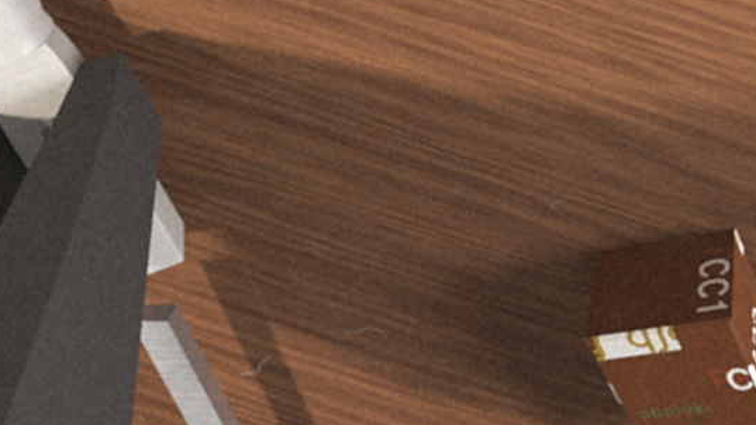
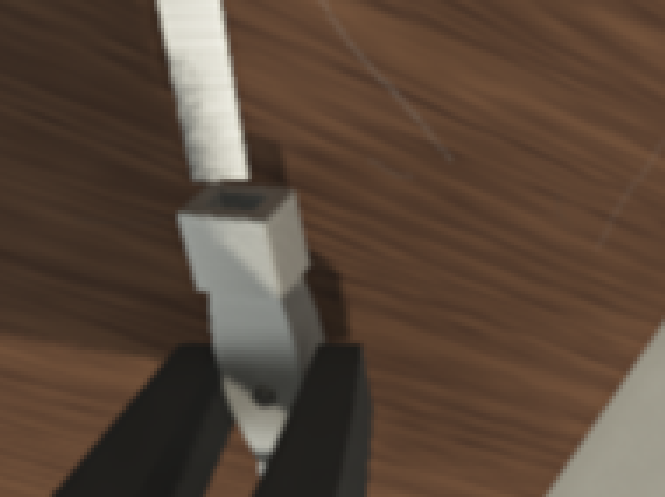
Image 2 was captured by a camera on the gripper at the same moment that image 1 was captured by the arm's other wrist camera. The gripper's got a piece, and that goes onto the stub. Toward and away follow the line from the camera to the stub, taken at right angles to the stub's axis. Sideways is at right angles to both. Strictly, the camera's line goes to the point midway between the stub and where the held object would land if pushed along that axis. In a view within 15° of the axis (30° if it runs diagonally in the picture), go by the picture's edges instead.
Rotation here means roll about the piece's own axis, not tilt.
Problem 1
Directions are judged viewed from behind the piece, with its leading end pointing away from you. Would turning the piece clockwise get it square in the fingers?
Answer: yes
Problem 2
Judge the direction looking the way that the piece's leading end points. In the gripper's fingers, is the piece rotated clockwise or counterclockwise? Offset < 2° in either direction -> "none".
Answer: counterclockwise
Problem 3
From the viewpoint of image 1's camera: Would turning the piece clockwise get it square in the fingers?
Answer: yes
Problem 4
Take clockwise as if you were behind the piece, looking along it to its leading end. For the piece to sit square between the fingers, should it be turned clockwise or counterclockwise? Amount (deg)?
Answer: clockwise, 11°
